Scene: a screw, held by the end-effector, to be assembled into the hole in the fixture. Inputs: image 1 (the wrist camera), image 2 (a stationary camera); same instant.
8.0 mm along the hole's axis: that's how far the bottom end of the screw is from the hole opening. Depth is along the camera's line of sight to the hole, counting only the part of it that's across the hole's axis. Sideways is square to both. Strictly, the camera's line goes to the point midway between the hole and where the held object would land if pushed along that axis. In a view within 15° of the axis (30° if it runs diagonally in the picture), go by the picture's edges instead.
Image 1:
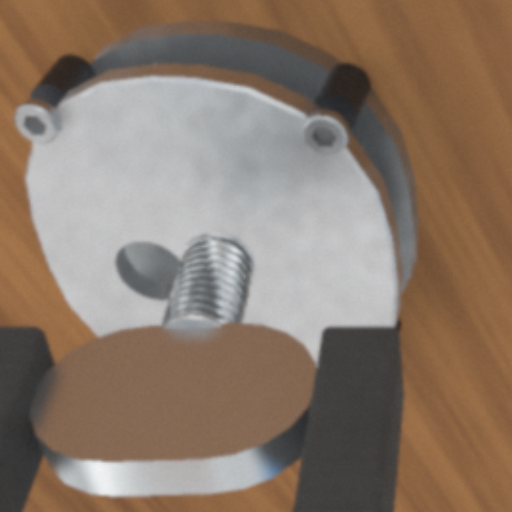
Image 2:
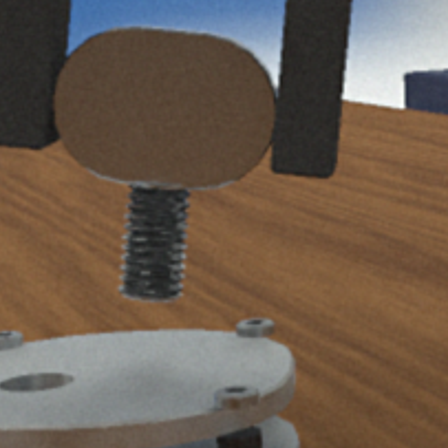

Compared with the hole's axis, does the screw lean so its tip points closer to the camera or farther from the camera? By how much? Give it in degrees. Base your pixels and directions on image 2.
Farther, 2 degrees
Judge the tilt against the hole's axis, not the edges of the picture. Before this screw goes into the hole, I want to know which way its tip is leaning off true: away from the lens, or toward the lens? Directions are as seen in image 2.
Away from the lens
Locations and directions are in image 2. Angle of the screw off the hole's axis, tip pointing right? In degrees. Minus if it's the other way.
-8
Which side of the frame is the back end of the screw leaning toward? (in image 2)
Right
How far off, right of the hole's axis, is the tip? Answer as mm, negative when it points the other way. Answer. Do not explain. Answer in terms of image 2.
14
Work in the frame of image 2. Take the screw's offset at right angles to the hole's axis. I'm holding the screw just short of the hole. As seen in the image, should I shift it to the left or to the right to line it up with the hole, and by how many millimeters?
To the left, 14 mm
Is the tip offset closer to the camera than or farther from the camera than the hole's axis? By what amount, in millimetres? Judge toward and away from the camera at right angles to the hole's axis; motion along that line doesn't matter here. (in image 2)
Farther, 6 mm
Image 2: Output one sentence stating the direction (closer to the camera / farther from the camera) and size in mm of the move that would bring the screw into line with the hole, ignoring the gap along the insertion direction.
Move it 6 mm closer to the camera.
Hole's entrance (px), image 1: [151, 271]
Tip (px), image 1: [220, 259]
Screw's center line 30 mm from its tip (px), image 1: [166, 456]
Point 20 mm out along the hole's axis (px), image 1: [88, 382]
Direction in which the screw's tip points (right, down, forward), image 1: [0.00, -0.67, 0.74]
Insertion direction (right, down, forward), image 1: [0.14, -0.66, 0.74]
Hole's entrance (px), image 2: [36, 382]
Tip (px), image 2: [150, 295]
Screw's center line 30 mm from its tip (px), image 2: [171, 52]
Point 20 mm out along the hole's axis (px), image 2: [25, 214]
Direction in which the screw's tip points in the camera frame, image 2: [-0.10, 0.99, 0.08]
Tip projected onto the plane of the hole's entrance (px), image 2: [154, 359]
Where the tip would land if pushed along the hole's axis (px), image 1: [241, 217]
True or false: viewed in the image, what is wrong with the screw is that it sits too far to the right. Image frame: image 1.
True
